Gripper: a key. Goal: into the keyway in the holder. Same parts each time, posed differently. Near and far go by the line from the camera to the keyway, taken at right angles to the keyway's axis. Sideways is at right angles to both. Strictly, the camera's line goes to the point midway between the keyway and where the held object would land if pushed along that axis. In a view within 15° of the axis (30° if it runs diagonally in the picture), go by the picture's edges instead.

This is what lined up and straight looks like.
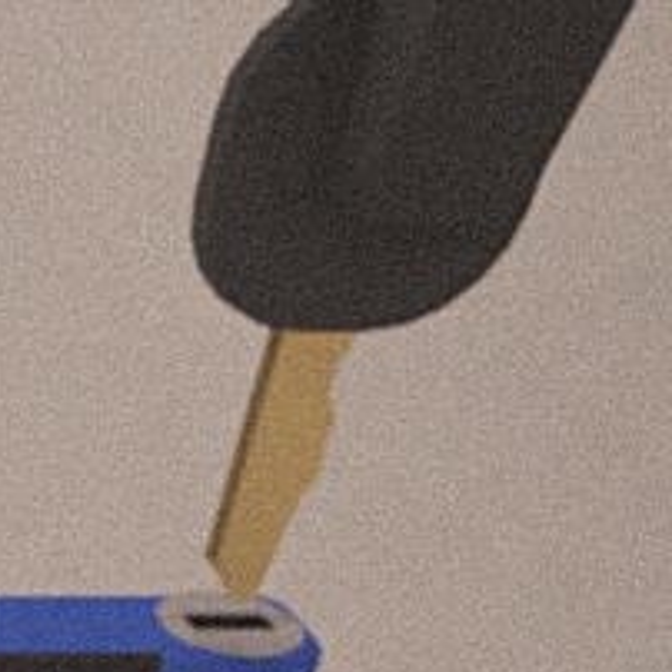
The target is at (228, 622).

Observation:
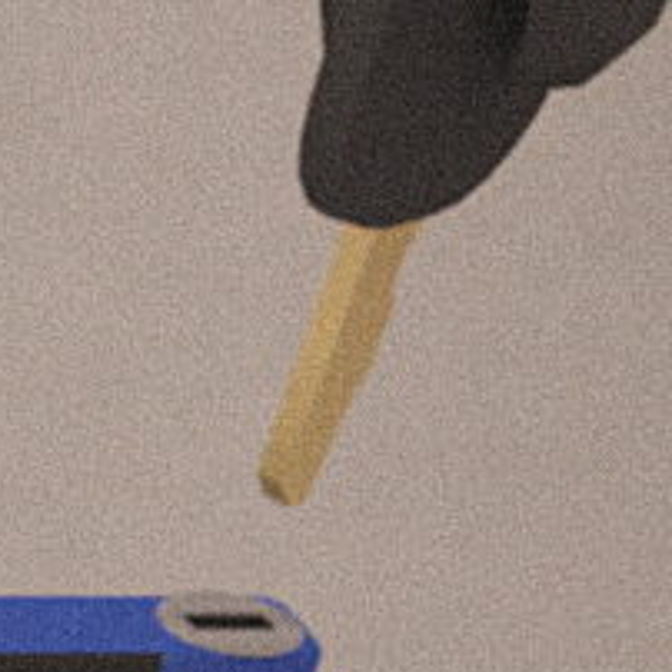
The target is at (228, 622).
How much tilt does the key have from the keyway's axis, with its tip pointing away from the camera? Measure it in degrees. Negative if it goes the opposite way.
5.8
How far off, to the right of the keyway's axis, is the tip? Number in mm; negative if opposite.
1.4
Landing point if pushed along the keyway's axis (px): (245, 622)

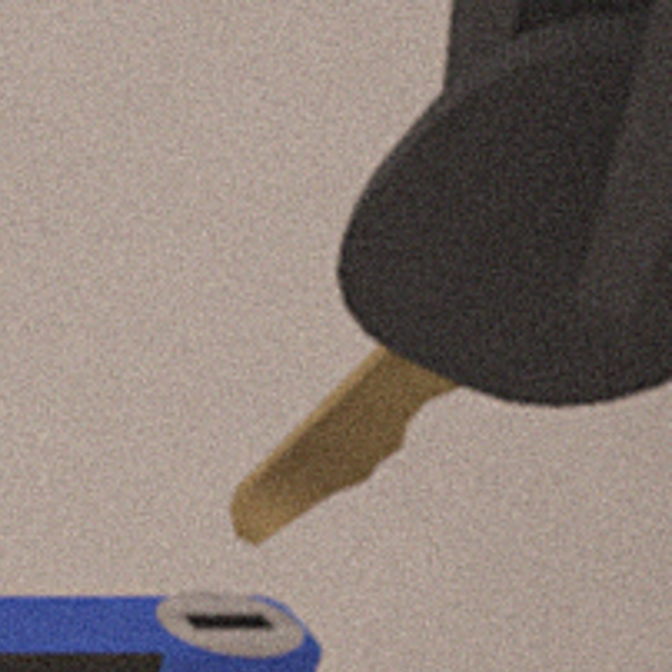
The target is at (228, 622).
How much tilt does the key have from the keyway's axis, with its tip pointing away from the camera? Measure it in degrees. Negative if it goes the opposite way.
27.6
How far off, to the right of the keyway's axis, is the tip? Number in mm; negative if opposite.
-0.6
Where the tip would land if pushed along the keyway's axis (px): (223, 615)

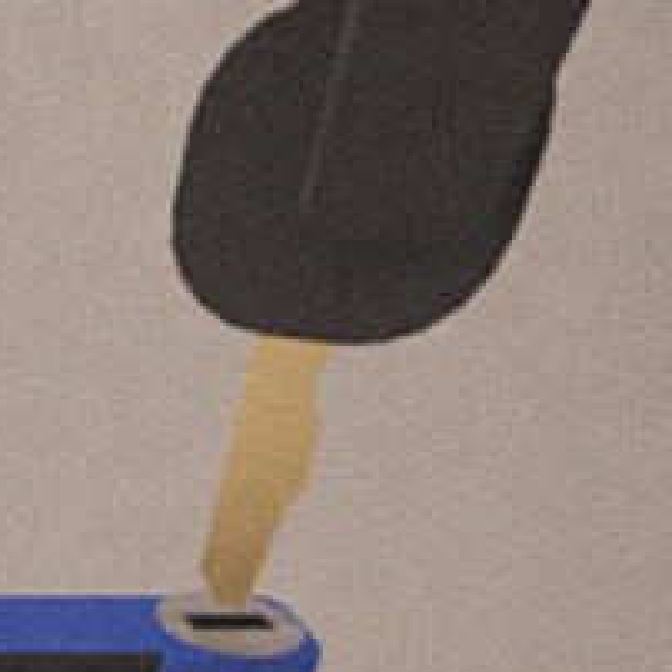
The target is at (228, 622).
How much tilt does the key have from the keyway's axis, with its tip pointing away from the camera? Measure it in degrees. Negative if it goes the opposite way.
-1.3
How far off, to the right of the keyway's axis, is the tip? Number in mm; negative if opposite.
-0.1
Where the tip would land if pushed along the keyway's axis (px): (228, 621)

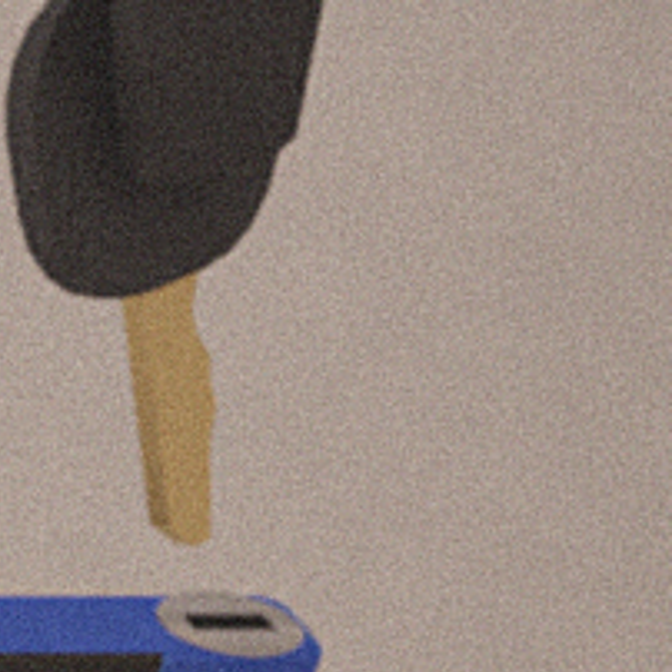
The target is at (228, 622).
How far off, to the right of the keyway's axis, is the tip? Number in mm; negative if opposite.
-5.2
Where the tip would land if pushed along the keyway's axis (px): (176, 596)

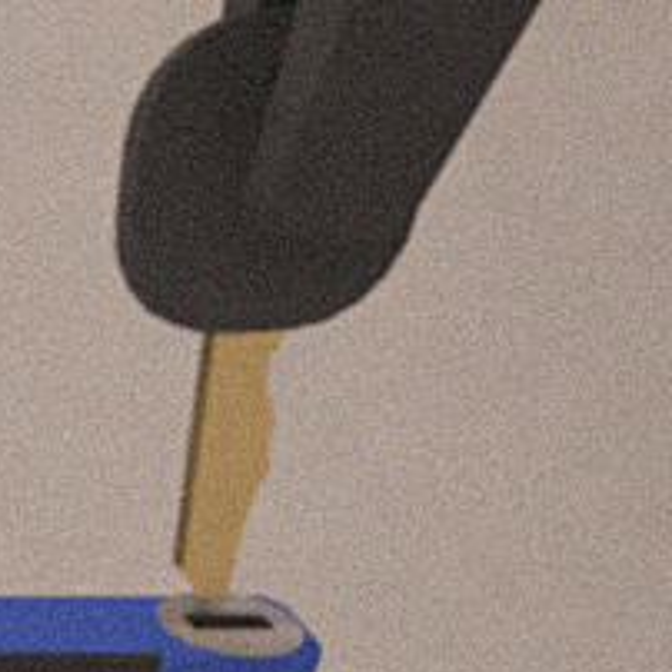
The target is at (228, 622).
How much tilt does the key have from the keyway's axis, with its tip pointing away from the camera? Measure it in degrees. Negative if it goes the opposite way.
-6.7
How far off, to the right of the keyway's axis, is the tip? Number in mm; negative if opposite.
-2.4
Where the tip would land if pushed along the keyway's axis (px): (207, 599)

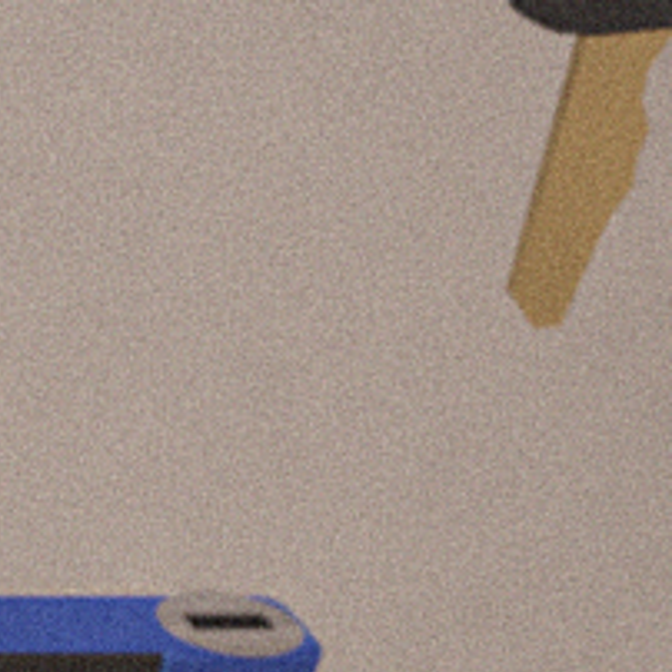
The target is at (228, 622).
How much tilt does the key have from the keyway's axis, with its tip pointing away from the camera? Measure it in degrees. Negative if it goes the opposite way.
7.1
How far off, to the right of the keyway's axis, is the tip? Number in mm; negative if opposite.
16.5
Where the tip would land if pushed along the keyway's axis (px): (449, 553)

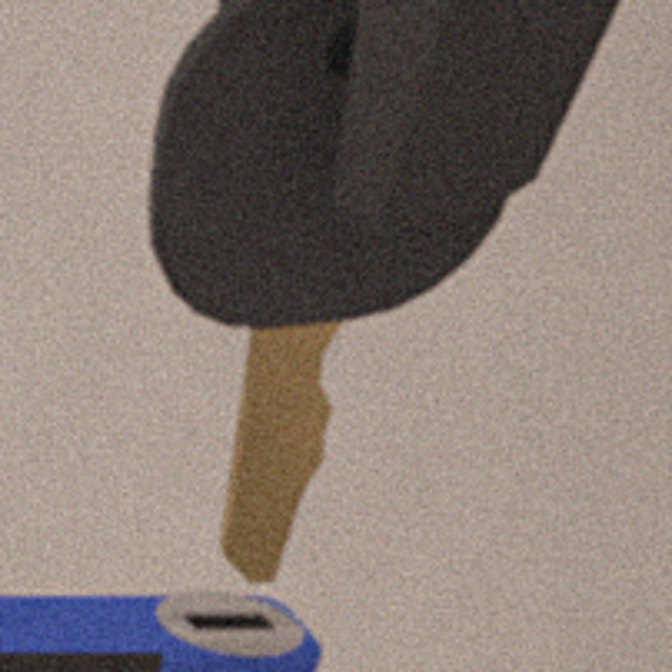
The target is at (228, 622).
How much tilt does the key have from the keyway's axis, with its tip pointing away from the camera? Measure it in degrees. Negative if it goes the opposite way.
8.9
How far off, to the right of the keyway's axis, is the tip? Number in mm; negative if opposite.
1.3
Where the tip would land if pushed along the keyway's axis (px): (243, 622)
